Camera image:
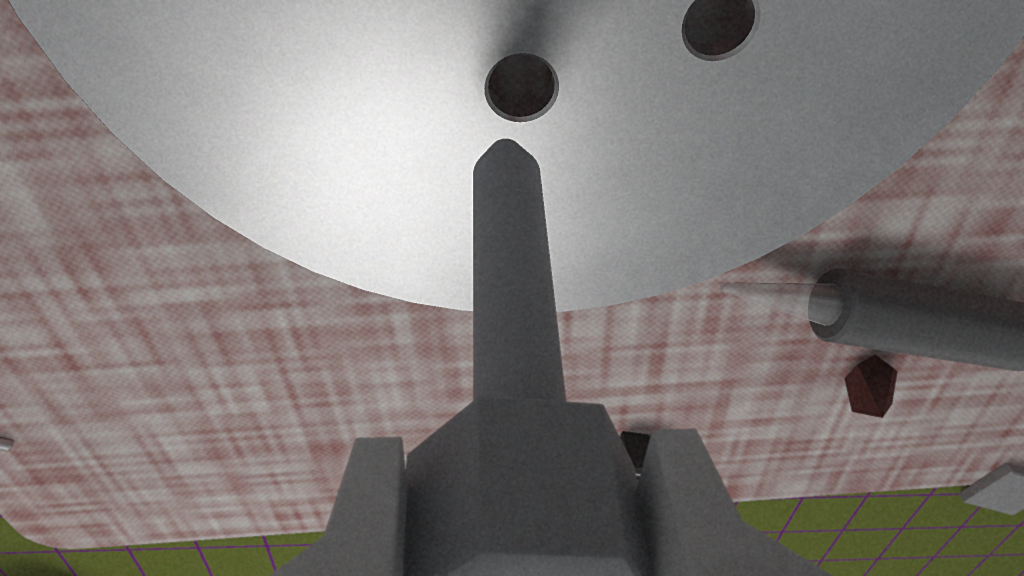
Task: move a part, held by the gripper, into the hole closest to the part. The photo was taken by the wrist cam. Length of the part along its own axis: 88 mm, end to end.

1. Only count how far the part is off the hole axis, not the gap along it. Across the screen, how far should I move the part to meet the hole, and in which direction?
4.7 mm to the right
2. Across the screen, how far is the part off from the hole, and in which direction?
4.7 mm to the left
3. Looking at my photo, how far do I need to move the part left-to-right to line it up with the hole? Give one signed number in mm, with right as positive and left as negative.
+4.7 mm
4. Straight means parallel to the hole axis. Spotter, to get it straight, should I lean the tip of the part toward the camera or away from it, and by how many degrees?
Away from the camera, 2°
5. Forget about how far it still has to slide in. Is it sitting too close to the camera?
No
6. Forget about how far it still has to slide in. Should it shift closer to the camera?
Yes
